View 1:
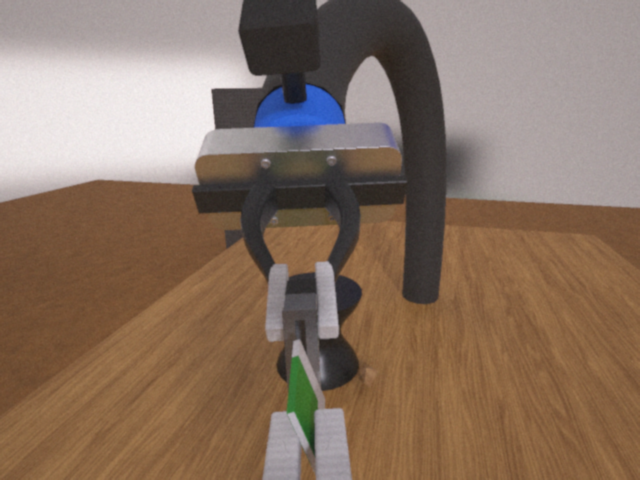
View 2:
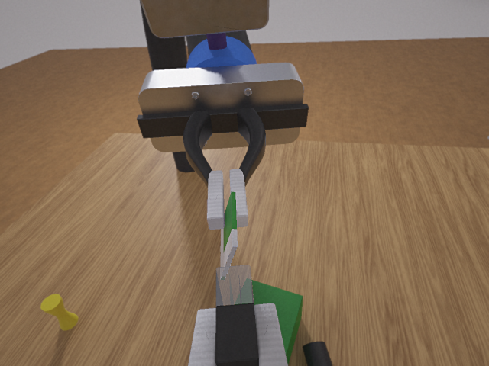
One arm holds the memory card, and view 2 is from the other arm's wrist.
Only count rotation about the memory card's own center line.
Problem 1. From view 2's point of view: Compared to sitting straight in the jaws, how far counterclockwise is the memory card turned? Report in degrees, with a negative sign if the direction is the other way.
-17
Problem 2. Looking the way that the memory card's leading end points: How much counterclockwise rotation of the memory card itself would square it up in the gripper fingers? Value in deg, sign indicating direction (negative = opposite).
-17
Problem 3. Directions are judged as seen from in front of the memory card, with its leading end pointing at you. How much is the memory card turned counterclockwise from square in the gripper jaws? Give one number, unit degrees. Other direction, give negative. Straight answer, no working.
-17
